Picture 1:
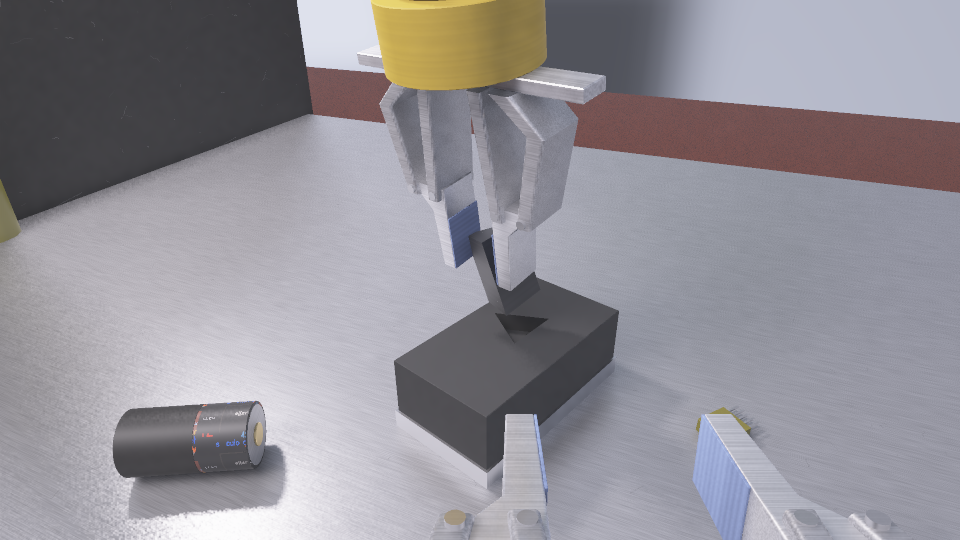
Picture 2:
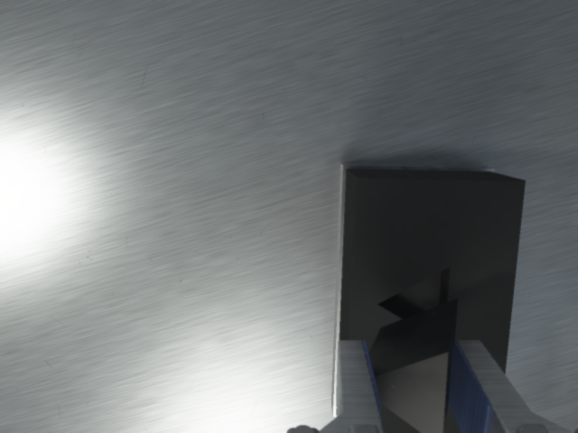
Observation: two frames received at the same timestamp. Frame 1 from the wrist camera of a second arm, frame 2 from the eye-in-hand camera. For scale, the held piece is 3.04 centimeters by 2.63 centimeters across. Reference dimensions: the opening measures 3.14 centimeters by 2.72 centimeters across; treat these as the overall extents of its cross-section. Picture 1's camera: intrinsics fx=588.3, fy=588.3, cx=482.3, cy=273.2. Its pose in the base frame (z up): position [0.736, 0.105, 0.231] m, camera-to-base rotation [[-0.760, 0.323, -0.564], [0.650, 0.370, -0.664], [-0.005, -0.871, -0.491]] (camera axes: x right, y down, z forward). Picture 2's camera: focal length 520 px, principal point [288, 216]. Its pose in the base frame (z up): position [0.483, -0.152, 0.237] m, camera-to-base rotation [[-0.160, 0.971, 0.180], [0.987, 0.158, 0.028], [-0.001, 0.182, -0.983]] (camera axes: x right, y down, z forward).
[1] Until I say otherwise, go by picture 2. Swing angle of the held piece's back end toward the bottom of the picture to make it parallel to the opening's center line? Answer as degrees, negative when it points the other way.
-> -3
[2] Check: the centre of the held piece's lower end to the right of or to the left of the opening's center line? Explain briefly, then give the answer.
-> Leading end at [429, 334], opening at [423, 305]
Gap along the axis ≈ 16.5 mm
Pushed straight in, it lands at [418, 317]
Its miss has a component of 4.7 px left
Scale that way ≈ 2.57 px/mm
Offset = 4.7 / 2.57 = 1.8 mm
Answer: left
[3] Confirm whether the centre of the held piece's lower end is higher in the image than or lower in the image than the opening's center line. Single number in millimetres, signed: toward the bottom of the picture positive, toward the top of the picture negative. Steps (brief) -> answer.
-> Leading end at [429, 334], opening at [423, 305]
Gap along the axis ≈ 16.5 mm
Pushed straight in, it lands at [418, 317]
Its miss has a component of 12.2 px toward the bottom of the picture
Scale that way ≈ 2.44 px/mm
Offset = 12.2 / 2.44 = 5.0 mm
Answer: 5.0
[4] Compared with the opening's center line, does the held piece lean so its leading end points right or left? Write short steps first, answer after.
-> Leading end at [429, 334]
30 mm back along its center line: [418, 376]
If it were straight, that would be at [455, 374]
The difference has a component of 35.4 px left
At about 3.29 px/mm, that's 35.4 / 3.29 = 10.8 mm
Its back end leans asin(10.8 / 30) = 21° that way, so its leading end points right
Answer: right
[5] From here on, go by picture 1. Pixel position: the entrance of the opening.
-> [519, 324]
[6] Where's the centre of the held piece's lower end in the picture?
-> [511, 302]
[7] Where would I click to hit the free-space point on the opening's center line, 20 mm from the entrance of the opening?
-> [520, 294]
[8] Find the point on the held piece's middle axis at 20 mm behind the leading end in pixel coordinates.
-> [500, 268]
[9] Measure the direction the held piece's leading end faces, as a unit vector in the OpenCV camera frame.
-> [0.31, 0.90, 0.29]
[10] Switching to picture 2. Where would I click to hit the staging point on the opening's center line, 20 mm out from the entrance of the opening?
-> [438, 325]
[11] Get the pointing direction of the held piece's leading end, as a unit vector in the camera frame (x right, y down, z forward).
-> [0.36, -0.22, 0.91]
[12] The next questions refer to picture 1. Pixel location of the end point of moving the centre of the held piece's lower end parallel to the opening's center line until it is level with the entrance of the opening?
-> [511, 327]
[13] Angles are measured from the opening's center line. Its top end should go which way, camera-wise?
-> Toward the camera.
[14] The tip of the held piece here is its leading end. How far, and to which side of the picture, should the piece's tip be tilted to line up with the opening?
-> 19° to the left
